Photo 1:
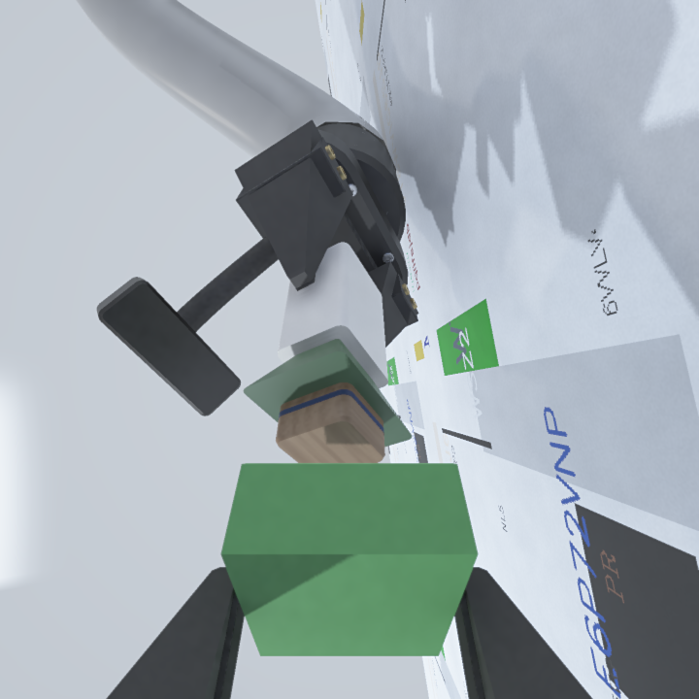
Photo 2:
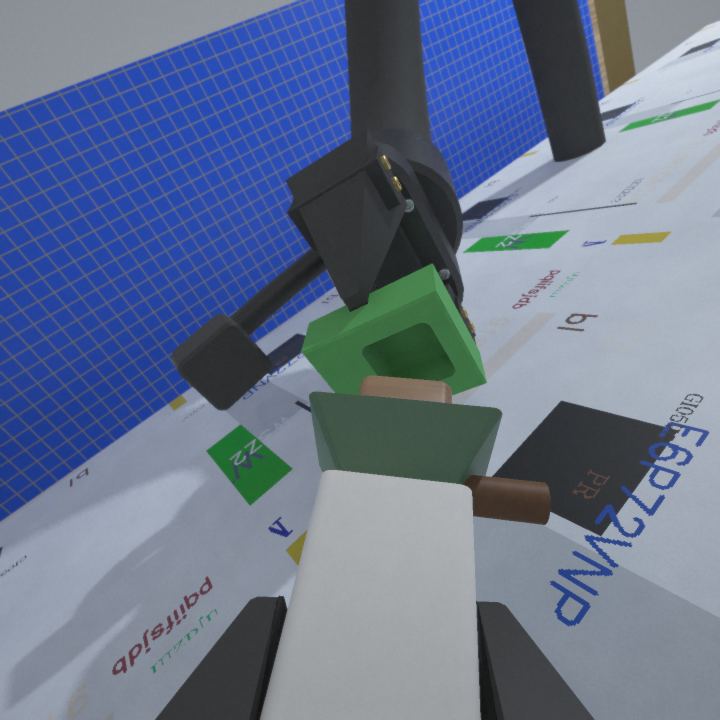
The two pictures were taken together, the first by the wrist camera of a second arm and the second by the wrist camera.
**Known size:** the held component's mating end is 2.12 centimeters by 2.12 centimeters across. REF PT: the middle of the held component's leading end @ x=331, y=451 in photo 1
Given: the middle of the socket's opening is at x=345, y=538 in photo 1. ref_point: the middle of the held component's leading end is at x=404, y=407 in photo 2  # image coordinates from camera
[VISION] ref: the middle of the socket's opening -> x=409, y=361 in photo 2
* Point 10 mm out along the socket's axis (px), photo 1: x=346, y=495
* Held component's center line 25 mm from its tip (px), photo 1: x=334, y=375
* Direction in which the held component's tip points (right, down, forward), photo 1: [-0.01, 0.71, -0.71]
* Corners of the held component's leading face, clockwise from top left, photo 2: x=363, y=374, x=450, y=381, x=442, y=437, x=365, y=429
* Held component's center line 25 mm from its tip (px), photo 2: x=395, y=497
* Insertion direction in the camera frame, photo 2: [0.06, -0.63, 0.78]
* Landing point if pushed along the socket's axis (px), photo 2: x=403, y=352
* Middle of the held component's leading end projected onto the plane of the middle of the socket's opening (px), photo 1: x=327, y=539

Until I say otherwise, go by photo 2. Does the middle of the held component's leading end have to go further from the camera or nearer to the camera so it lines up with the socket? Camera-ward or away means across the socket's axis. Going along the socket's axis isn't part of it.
Further

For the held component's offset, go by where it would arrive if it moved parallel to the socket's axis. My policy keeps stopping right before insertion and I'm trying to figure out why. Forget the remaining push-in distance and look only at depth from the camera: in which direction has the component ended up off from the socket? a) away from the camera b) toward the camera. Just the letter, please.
b

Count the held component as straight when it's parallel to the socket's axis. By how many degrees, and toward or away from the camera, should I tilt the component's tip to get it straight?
3 degrees, away from the camera.

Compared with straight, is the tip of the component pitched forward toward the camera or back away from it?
The tip is pitched forward toward the camera.

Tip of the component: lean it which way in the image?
Left

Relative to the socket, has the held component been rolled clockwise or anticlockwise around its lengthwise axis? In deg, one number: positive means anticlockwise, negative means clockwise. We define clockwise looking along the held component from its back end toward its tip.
-29

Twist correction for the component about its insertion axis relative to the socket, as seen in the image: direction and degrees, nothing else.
counterclockwise 29°

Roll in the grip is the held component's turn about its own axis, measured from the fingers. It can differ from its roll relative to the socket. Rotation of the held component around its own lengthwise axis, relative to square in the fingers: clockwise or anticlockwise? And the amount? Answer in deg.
0 degrees
